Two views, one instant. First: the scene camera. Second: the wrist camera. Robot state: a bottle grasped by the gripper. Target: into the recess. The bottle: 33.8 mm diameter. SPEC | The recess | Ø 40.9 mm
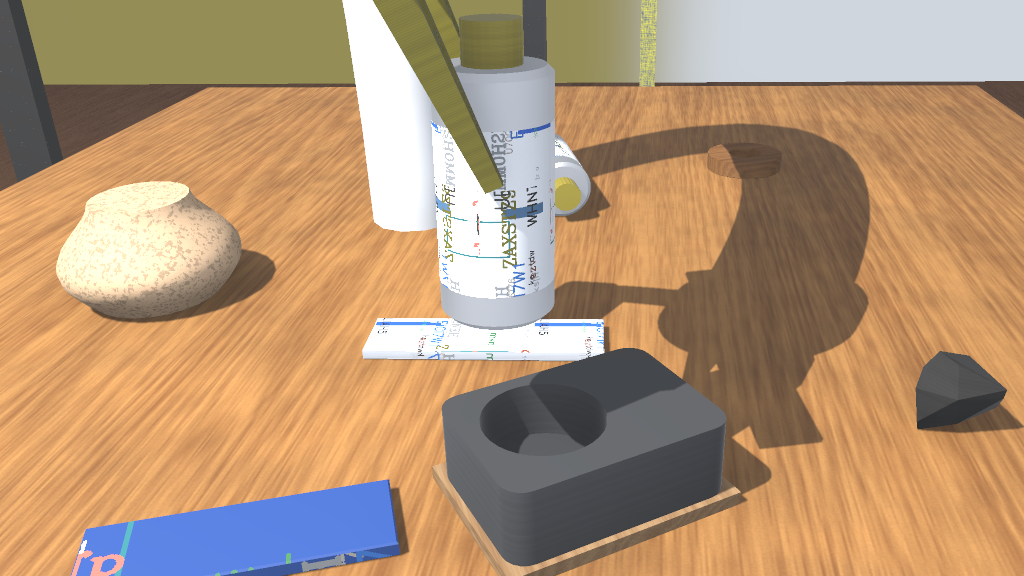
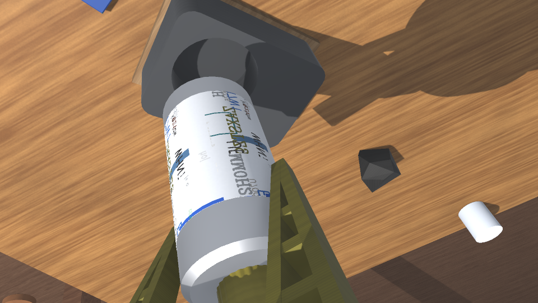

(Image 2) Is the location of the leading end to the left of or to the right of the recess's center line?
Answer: Left

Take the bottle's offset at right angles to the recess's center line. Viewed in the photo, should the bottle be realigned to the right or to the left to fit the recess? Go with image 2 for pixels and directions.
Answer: Right

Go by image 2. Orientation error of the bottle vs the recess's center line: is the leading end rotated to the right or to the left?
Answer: Left

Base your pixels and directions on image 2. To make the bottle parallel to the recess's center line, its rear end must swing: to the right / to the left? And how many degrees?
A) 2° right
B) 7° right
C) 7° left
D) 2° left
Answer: D

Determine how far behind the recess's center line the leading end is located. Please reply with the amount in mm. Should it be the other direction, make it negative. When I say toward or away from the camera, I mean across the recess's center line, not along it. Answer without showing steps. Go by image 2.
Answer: -11.2

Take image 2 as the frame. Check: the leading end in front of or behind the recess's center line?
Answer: In front

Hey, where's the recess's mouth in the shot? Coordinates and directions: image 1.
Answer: [543, 417]

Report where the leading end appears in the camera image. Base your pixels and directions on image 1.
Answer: [498, 307]

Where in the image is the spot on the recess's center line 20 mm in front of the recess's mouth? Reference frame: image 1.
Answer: [541, 363]

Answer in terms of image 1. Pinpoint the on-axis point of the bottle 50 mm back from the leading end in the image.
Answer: [494, 144]

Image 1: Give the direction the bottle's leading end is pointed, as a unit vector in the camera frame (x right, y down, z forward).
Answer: [0.01, 0.92, 0.40]

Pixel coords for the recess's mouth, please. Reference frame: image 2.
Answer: [215, 78]

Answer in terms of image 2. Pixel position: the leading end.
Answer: [208, 112]

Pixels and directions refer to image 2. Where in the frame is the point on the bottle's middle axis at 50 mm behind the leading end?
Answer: [233, 215]

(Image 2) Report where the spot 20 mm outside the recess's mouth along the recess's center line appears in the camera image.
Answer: [221, 102]

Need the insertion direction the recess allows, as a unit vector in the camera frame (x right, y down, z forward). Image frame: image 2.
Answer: [-0.22, -0.67, 0.71]

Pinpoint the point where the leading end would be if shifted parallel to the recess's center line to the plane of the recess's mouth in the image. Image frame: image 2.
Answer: [198, 59]

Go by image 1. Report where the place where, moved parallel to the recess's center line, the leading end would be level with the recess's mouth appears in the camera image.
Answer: [503, 418]

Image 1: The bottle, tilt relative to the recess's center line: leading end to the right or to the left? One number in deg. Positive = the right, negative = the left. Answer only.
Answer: -1

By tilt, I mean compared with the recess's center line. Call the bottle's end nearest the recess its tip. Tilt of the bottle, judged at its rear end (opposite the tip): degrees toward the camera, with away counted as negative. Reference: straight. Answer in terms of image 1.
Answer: -2°

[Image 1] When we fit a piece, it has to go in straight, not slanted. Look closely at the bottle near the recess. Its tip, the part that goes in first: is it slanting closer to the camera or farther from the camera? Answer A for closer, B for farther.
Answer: A
